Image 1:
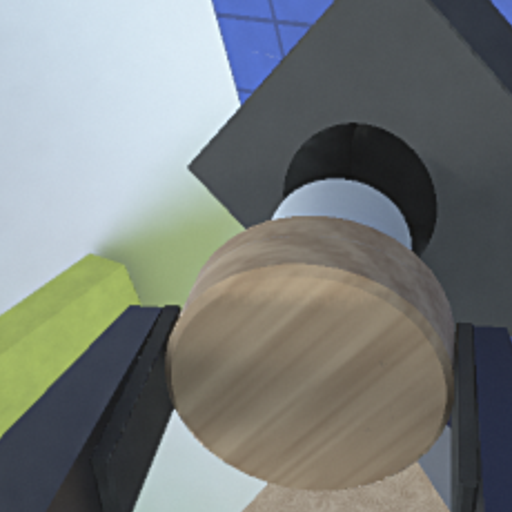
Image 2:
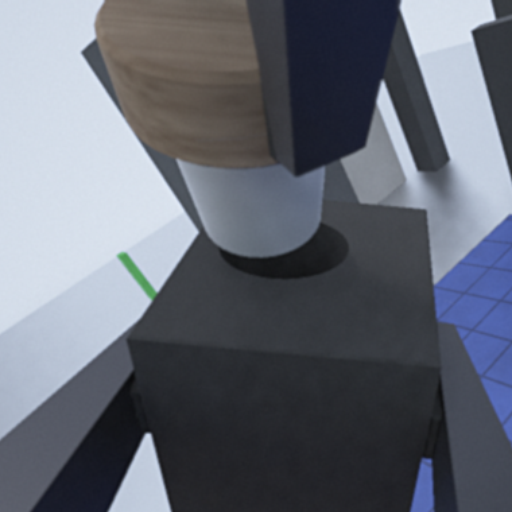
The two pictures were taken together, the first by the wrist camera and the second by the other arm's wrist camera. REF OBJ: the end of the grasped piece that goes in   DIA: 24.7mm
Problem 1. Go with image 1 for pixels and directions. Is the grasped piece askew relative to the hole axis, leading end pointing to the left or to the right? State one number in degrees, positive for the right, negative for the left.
-12
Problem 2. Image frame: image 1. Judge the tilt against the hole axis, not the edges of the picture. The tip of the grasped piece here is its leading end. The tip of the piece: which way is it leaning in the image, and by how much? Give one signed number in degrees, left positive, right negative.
12°
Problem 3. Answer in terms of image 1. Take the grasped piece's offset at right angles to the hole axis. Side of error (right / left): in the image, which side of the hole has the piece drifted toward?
Left
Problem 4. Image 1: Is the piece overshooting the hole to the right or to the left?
left
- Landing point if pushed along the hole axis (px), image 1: (355, 230)
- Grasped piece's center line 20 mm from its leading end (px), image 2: (248, 117)
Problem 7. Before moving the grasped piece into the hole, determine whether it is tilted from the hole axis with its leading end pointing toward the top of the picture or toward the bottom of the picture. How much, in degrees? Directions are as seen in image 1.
Up, 13°
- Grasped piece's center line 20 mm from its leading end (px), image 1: (325, 317)
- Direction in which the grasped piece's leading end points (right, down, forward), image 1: [0.02, -0.58, 0.82]
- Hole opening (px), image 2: (285, 245)
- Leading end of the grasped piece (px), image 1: (340, 243)
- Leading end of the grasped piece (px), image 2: (262, 214)
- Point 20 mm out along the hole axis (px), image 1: (315, 239)
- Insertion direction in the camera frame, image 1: [0.23, -0.38, 0.90]
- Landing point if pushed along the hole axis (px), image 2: (264, 249)
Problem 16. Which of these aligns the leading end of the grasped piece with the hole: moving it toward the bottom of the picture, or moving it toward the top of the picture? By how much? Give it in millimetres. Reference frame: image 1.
Up, 4 mm
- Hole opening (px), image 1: (358, 204)
